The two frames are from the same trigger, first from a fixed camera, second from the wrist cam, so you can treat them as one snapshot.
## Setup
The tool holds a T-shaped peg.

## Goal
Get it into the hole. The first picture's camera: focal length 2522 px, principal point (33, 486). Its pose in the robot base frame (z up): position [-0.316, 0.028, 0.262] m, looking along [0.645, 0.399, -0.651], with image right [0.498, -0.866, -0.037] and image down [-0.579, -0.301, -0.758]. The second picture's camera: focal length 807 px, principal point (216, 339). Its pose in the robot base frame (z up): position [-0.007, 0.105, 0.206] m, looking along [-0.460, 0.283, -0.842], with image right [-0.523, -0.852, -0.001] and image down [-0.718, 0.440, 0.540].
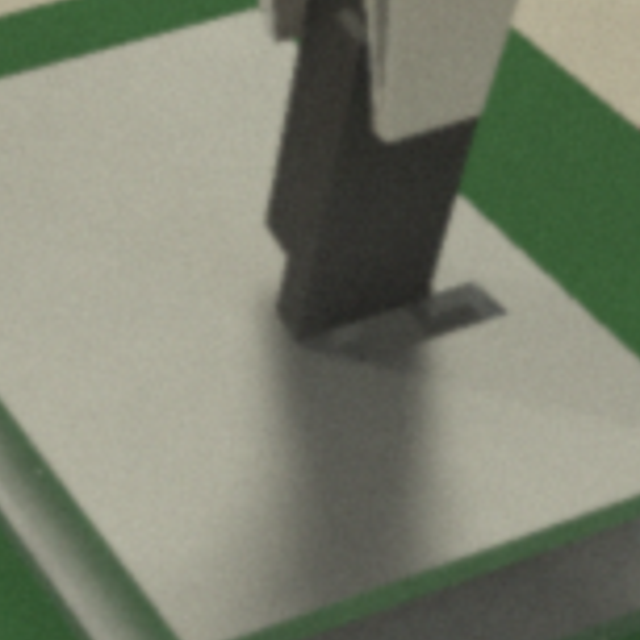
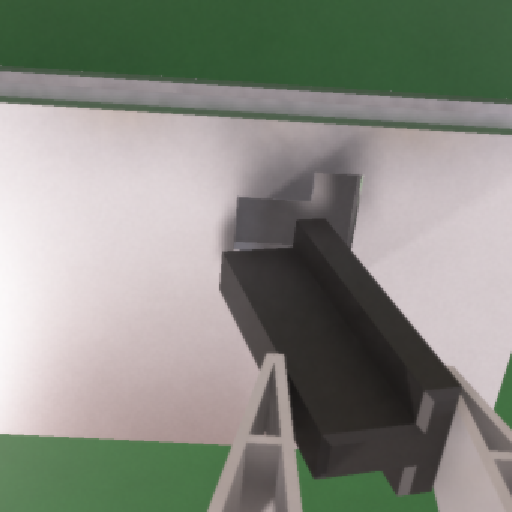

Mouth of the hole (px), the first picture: (387, 291)
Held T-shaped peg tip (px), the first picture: (325, 272)
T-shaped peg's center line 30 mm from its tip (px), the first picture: (361, 109)
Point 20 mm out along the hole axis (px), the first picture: (395, 161)
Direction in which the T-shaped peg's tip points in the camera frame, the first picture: [-0.05, 0.58, 0.81]
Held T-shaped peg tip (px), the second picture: (268, 264)
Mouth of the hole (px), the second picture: (294, 228)
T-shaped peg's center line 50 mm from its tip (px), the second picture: (375, 436)
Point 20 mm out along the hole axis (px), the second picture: (304, 279)
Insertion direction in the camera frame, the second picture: [0.00, -0.54, 0.84]
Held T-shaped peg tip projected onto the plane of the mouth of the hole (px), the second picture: (267, 258)
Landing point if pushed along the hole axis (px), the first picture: (324, 288)
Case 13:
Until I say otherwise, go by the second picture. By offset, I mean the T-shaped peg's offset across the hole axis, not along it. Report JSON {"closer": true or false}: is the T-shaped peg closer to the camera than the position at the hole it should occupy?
{"closer": false}
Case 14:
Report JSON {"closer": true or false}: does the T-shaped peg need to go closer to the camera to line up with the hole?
{"closer": true}
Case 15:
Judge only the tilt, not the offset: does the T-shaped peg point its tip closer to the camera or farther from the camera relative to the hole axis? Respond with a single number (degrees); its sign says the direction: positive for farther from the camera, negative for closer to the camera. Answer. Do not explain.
-5
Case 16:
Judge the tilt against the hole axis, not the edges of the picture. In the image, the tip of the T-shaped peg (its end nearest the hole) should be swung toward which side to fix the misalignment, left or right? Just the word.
right
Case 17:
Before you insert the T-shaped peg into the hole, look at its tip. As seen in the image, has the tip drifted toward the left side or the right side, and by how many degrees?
The left side, 14 degrees
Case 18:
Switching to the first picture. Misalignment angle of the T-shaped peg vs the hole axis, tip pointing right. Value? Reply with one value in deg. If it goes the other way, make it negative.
-7
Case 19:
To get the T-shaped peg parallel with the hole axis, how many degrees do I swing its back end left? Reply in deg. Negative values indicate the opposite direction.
+7
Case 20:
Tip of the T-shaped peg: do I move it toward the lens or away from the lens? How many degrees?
Toward the lens, 13°
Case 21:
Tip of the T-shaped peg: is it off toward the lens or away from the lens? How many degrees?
Away from the lens, 13°
